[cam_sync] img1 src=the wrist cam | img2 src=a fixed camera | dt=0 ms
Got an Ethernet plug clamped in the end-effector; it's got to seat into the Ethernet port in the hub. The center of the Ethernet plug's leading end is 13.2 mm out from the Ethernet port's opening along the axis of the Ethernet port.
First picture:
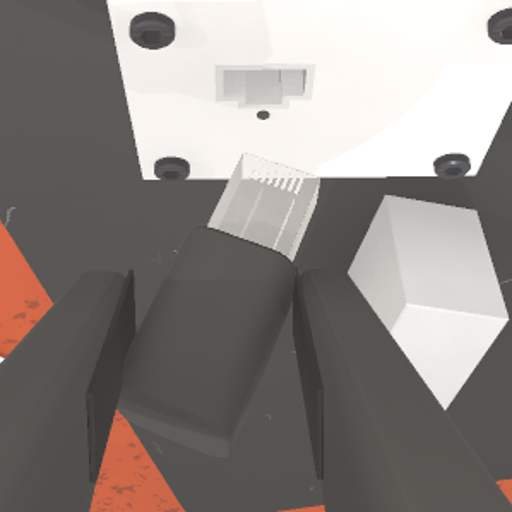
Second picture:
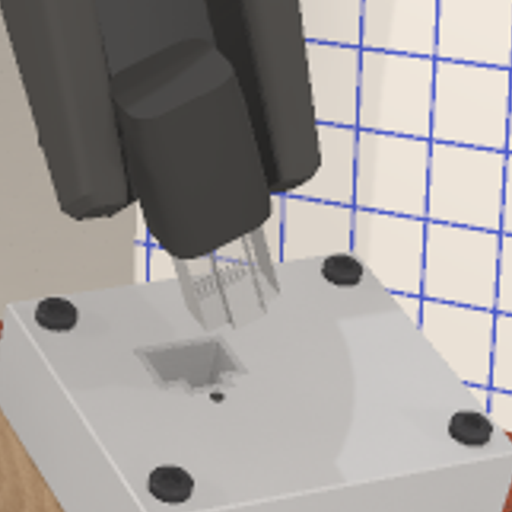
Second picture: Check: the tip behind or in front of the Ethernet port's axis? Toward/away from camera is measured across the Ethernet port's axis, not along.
In front

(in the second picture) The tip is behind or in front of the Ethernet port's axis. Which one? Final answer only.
In front

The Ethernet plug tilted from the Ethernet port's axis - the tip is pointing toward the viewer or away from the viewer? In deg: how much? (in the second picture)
Away, 7°

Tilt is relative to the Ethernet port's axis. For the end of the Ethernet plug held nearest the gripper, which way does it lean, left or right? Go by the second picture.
left
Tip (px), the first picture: x=280, y=176
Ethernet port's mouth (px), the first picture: x=264, y=83
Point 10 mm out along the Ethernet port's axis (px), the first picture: x=266, y=142
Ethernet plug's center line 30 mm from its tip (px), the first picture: x=198, y=360
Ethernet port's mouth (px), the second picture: x=190, y=361
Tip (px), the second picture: x=234, y=303
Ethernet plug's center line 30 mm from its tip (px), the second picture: x=184, y=130
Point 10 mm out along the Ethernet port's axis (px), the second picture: x=202, y=305
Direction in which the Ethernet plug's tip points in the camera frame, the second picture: [0.26, 0.69, 0.68]
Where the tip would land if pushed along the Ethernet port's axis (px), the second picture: x=217, y=378
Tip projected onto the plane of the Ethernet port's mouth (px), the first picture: x=277, y=99
